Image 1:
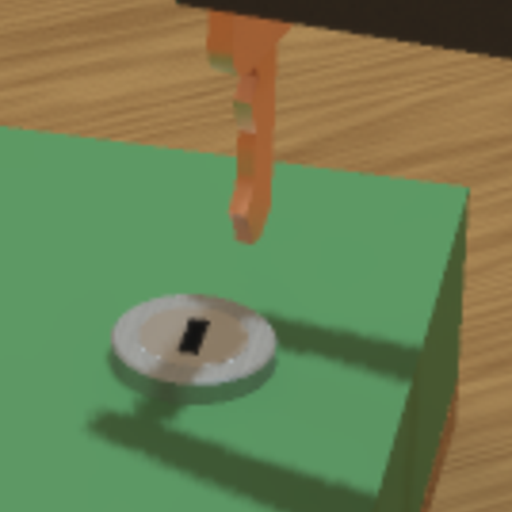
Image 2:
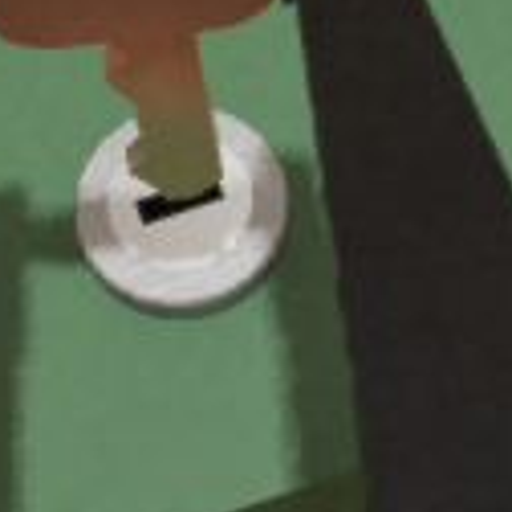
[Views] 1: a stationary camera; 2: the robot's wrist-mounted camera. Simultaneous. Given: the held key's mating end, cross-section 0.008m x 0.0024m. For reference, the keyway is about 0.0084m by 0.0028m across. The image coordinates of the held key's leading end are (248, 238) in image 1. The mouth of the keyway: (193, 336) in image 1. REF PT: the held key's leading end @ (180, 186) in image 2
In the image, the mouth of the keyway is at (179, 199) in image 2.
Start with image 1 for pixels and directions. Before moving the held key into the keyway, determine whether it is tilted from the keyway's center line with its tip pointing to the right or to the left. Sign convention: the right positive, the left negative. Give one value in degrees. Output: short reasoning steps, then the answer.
Tip at (248, 238)
30 mm back along its center line: (256, 26)
If it were straight, that would be at (256, 26)
The difference has a component of 0.0 px to the right
At about 8.21 px/mm, that's 0.0 / 8.21 = 0.0 mm
Its tail end leans asin(0.0 / 30) = 0° that way
Final answer: 0
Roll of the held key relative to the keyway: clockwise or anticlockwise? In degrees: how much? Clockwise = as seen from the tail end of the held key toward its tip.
Clockwise, 13 degrees
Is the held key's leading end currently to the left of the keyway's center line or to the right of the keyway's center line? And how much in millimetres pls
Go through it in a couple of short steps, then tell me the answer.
Tip at (248, 238), keyway at (193, 336)
Gap along the axis ≈ 15.4 mm
Pushed straight in, it lands at (244, 343)
Its miss has a component of 51.3 px to the right
Scale that way ≈ 7.91 px/mm
Offset = 51.3 / 7.91 = 6.5 mm
Final answer: Right, 6.5 mm
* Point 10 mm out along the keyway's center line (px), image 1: (195, 268)
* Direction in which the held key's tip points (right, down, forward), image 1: [-0.01, 0.91, 0.41]
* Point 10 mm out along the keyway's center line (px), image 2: (166, 150)
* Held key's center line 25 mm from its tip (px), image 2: (140, 32)
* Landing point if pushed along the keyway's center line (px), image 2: (200, 261)
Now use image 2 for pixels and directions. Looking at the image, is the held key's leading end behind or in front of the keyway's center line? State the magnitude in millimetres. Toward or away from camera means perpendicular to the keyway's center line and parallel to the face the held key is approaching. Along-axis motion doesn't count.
In front, 6.6 mm
